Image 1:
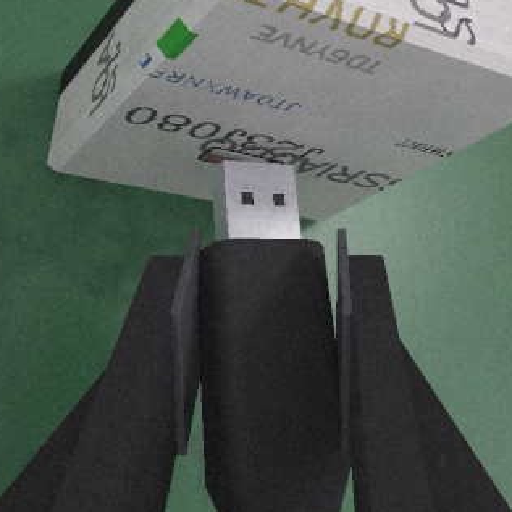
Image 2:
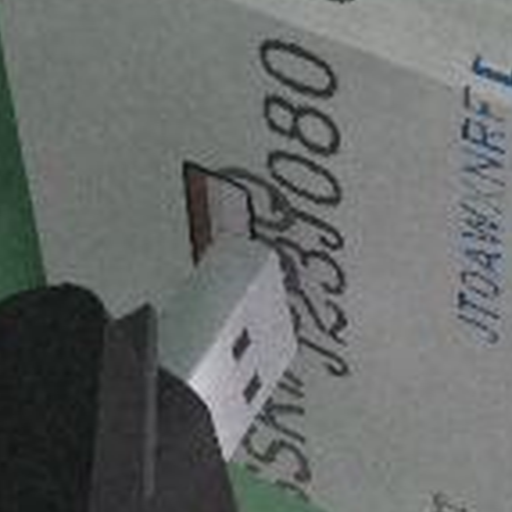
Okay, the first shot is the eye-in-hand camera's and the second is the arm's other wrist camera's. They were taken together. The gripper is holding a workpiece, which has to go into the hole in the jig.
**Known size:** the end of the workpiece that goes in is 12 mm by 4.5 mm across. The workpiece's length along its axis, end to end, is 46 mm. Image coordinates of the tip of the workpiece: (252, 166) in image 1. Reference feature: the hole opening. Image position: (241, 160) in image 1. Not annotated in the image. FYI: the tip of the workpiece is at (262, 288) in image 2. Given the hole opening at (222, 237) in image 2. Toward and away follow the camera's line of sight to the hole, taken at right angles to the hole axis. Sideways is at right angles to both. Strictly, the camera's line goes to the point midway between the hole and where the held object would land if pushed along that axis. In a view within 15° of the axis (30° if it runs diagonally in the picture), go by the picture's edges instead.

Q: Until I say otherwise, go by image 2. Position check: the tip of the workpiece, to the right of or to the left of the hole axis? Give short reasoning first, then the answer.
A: Leading end at (262, 288), hole at (222, 237)
Gap along the axis ≈ 3.0 mm
Pushed straight in, it lands at (285, 258)
Its miss has a component of 62.3 px to the right
Scale that way ≈ 14.26 px/mm
Offset = 62.3 / 14.26 = 4.4 mm
Answer: right
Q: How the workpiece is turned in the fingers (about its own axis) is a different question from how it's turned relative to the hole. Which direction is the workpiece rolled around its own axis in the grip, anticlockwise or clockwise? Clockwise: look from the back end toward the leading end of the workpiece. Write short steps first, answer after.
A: Across its leading end, its midline runs from (235, 275) to (290, 301)
Square in the fingers, that would run from (241, 287) to (283, 289)
So it's rolled about 32° clockwise
Answer: clockwise
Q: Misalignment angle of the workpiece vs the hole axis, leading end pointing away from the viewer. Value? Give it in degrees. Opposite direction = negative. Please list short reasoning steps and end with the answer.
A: Leading end at (262, 288)
10 mm back along its center line: (183, 404)
If it were straight, that would be at (181, 394)
The difference has a component of 7.8 px away from the viewer
At about 7.09 px/mm, that's 7.8 / 7.09 = 1.1 mm
Its back end leans asin(1.1 / 10) = 6° that way, so its leading end points toward the viewer
Answer: -6
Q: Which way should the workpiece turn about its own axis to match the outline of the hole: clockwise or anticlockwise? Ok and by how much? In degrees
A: clockwise, 1°
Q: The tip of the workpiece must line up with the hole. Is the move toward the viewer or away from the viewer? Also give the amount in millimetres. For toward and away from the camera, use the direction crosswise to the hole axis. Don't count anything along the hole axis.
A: away, 3.2 mm
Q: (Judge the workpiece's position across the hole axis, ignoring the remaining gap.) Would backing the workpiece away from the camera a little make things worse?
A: No
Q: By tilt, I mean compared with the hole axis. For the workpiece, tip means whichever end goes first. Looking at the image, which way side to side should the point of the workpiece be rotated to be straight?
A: Right
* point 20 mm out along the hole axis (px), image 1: (237, 292)
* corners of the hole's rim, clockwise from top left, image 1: (199, 158), (213, 147), (283, 162), (267, 172)
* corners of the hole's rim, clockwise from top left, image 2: (187, 164), (246, 190), (256, 308), (200, 280)
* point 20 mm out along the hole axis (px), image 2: (53, 445)
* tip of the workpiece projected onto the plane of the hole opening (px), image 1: (253, 147)
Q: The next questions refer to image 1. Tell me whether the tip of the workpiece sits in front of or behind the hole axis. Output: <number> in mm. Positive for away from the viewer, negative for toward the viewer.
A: -5.2
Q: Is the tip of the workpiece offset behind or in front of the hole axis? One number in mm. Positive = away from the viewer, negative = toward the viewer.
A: -5.2
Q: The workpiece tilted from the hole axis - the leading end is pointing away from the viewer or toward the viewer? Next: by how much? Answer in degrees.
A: toward, 3°
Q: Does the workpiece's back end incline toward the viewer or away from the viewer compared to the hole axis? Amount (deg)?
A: away, 3°
